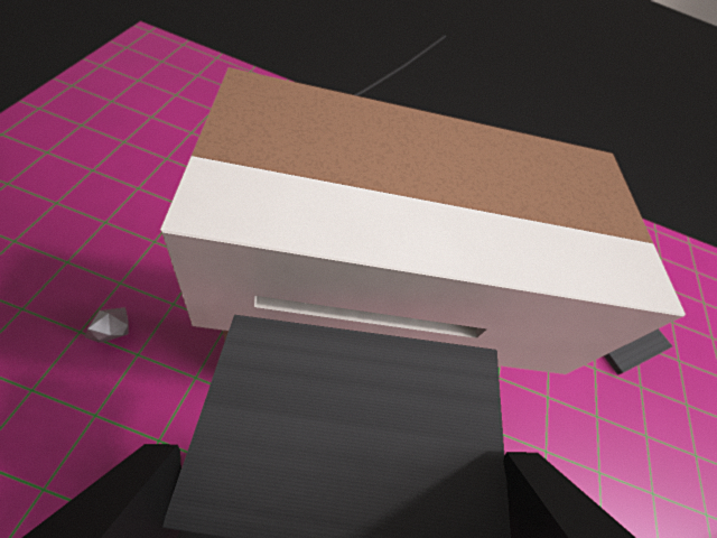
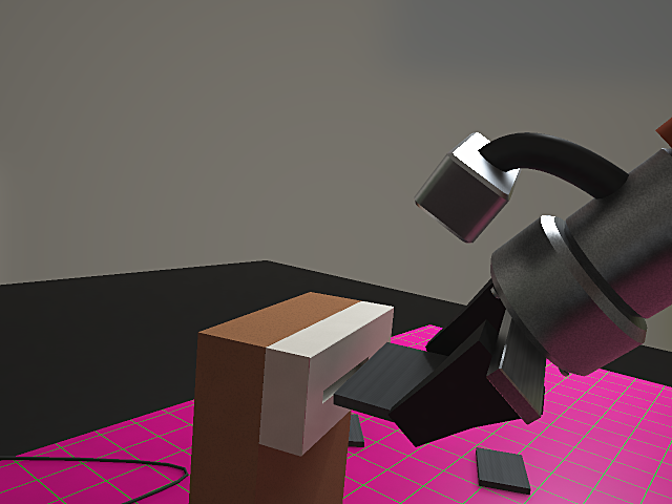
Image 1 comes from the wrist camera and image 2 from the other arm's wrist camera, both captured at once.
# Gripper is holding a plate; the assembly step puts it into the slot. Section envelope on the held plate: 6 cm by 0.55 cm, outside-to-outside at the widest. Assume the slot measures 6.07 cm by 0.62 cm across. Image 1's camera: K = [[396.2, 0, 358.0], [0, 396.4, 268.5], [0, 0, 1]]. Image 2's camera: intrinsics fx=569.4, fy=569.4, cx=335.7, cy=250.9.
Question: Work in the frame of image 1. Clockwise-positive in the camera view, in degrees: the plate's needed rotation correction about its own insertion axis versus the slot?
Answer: 10°

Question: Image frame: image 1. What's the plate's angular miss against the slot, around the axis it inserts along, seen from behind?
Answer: 10 degrees counterclockwise

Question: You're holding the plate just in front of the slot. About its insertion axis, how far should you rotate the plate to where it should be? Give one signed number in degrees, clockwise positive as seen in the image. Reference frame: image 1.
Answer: +10°

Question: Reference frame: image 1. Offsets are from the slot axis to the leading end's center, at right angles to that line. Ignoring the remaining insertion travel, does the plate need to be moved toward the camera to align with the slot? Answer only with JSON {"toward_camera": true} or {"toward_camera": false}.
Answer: {"toward_camera": false}

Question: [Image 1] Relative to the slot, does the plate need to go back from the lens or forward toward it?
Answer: Back from the lens, 7.6 mm.

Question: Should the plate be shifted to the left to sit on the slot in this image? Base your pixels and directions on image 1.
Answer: No

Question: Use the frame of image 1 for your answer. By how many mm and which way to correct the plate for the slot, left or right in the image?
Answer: 2.3 mm right

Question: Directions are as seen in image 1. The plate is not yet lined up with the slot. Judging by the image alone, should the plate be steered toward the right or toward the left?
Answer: Toward the right

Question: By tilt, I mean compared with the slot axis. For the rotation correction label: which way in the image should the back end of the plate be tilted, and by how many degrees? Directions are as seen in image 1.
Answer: Right, 4°

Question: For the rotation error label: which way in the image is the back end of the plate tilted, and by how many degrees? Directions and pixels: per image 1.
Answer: Left, 4°

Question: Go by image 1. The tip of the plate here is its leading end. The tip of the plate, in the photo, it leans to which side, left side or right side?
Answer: right
